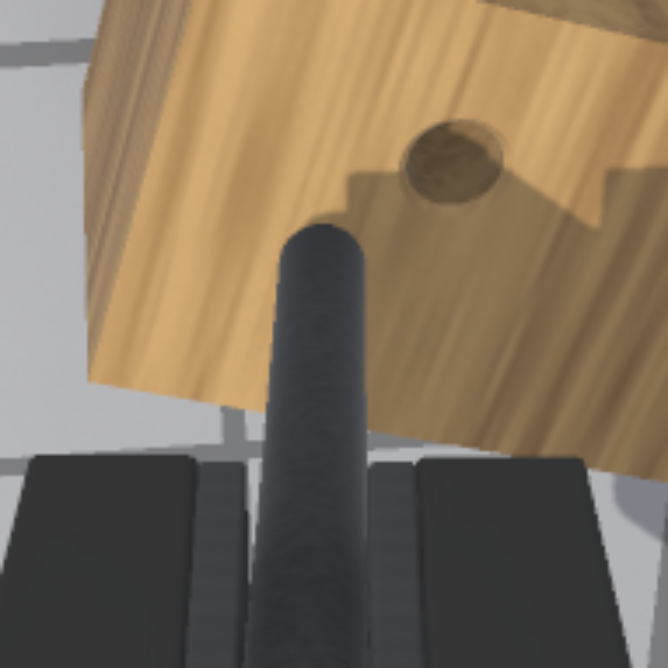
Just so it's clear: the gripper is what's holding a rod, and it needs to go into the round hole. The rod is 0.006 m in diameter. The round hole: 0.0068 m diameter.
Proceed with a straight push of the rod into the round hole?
No. Swing the rod's rear end 2.6 deg right and 16.9 deg away from the camera, pivoting on its leading end. Shift the rod 1.03 cm right and 0.33 cm towards the camera. Then guide it straight in.

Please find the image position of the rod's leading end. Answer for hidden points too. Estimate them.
x=322, y=265

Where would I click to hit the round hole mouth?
x=456, y=169

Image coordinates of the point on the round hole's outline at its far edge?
x=462, y=209

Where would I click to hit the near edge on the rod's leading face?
x=314, y=224

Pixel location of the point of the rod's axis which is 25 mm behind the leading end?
x=316, y=409

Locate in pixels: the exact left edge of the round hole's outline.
x=407, y=178

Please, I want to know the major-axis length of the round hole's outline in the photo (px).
99

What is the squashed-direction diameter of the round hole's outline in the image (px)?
82

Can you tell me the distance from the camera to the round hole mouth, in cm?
16.2 cm

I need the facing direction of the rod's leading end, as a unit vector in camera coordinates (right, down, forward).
[0.01, -0.50, 0.87]

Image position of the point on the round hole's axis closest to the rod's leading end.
x=462, y=198

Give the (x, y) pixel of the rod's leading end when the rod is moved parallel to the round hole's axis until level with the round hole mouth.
x=317, y=235
